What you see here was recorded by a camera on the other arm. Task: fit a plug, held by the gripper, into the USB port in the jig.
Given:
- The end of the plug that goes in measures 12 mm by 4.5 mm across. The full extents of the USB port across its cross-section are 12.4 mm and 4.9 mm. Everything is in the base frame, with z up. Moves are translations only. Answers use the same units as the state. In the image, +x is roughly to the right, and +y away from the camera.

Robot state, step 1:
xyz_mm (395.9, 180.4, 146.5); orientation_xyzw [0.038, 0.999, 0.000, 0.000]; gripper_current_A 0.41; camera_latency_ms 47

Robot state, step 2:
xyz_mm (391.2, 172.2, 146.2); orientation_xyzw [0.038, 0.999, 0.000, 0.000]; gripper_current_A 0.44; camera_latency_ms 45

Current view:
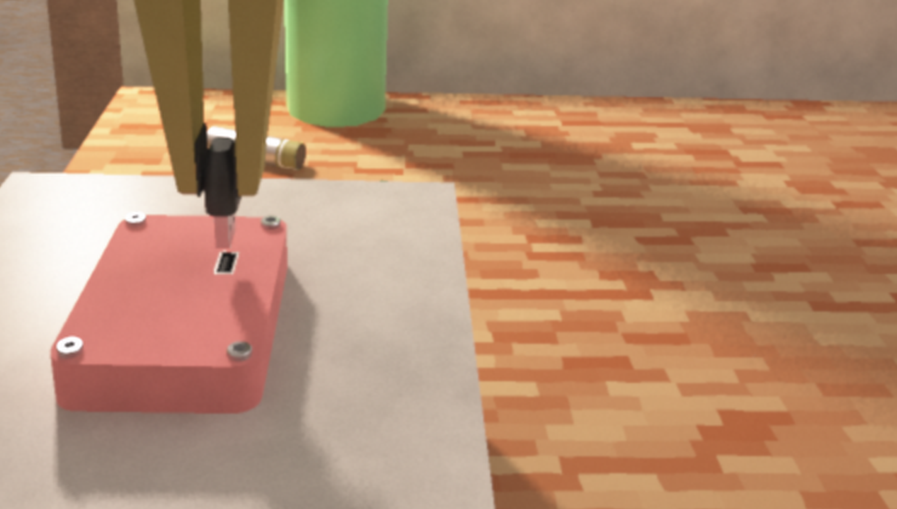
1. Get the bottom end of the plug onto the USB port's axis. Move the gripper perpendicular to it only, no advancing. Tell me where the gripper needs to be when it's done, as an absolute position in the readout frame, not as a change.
(391.1, 172.3, 146.2)
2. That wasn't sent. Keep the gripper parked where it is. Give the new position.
(391.2, 172.2, 146.2)
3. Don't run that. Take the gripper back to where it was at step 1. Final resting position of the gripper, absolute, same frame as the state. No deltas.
(395.9, 180.4, 146.5)
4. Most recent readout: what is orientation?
[0.038, 0.999, 0.000, 0.000]
